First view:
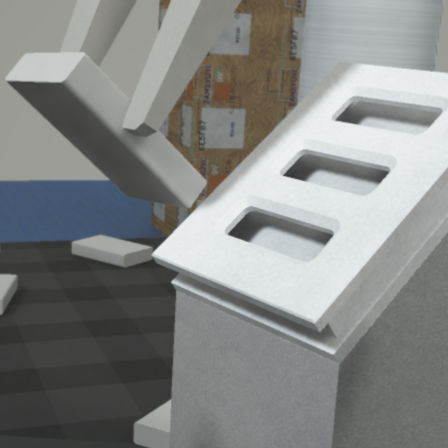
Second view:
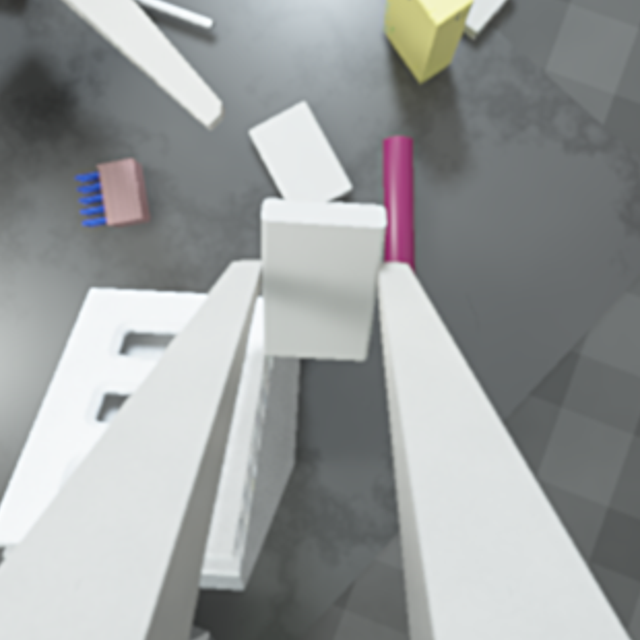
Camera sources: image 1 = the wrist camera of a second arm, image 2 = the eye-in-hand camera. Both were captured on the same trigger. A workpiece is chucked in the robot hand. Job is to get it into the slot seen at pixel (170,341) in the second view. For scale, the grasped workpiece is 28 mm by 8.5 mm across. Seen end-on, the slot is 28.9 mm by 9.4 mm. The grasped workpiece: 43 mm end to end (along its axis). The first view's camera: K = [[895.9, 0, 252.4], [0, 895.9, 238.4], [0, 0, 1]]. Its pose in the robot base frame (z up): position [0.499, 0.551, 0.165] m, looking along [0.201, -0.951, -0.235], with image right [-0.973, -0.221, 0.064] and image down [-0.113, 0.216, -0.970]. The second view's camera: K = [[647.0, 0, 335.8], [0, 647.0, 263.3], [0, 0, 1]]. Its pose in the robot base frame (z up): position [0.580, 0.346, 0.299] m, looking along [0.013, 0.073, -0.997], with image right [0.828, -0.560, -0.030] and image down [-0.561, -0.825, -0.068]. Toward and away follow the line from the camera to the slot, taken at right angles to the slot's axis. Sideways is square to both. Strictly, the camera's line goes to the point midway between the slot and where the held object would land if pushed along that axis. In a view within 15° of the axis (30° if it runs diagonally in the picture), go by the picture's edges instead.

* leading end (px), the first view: (165, 189)
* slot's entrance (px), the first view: (273, 227)
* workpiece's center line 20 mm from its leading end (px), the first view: (112, 136)
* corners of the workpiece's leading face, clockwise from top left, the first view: (143, 170), (209, 181), (189, 209), (125, 196)
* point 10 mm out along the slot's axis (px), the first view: (253, 193)
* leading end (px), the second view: (314, 346)
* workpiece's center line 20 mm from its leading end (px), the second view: (318, 290)
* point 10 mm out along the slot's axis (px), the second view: (163, 319)
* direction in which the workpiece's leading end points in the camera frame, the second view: [-0.07, 0.78, 0.62]
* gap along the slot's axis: 1.6 mm
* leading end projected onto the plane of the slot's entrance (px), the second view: (314, 349)
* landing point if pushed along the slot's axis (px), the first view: (168, 193)
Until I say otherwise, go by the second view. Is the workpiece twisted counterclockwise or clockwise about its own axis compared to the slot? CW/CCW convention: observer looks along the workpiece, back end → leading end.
counterclockwise
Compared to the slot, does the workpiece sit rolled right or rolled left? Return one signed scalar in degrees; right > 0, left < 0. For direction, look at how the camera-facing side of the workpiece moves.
3
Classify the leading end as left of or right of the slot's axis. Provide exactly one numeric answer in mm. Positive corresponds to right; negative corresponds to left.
37.8
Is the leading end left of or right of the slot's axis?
right
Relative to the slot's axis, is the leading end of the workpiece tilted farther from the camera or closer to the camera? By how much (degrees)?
8° closer
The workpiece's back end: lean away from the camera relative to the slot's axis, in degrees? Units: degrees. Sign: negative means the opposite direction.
8
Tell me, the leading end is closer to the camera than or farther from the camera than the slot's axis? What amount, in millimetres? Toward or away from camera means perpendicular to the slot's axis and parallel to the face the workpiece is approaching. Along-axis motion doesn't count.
11.4 mm closer
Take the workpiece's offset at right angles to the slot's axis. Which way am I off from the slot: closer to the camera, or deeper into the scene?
Closer to the camera.
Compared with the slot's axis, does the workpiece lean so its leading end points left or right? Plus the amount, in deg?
6° left
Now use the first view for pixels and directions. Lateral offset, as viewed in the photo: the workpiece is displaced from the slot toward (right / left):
Left
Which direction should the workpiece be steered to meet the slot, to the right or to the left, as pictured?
It should be steered to the right.
